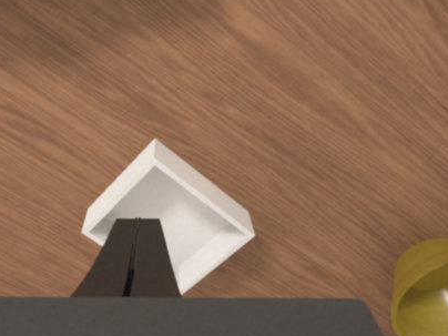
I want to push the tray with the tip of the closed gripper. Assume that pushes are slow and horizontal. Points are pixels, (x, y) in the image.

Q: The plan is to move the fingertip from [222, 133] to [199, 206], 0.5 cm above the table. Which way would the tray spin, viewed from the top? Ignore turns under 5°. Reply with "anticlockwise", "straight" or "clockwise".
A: clockwise
